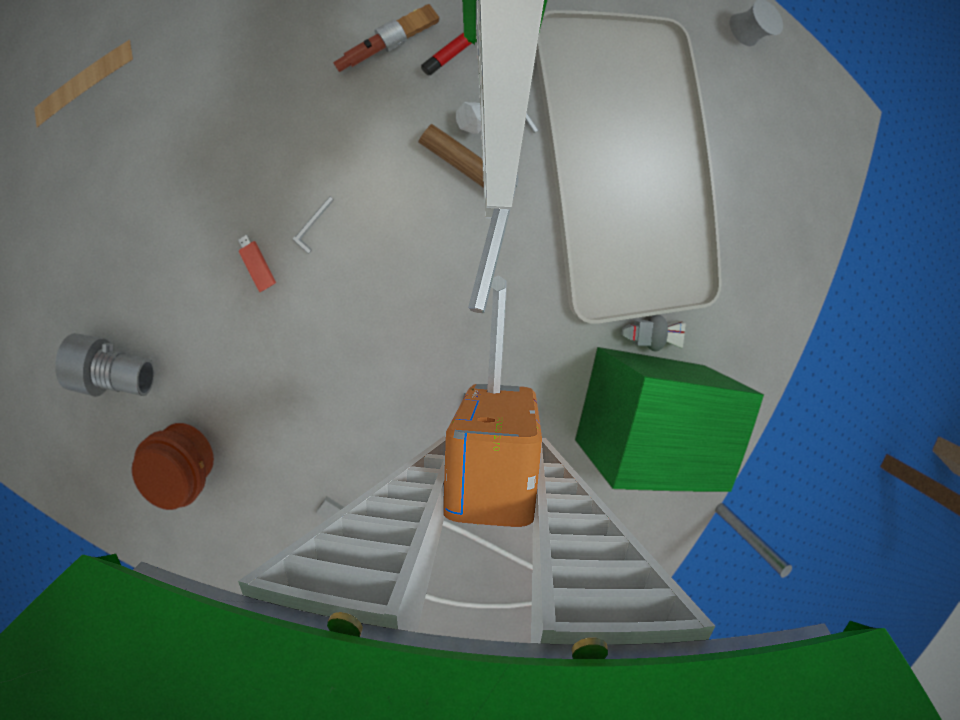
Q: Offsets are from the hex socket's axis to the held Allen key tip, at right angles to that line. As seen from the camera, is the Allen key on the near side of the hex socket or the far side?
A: far
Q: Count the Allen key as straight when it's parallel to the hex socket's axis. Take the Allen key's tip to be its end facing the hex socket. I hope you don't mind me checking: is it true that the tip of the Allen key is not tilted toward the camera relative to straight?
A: No
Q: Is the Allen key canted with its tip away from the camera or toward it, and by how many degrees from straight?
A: Tip toward the camera, 17°
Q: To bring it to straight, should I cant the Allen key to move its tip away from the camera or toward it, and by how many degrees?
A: Tip away from the camera, 17°
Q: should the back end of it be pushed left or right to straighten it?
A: left
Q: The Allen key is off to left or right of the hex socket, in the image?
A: Left
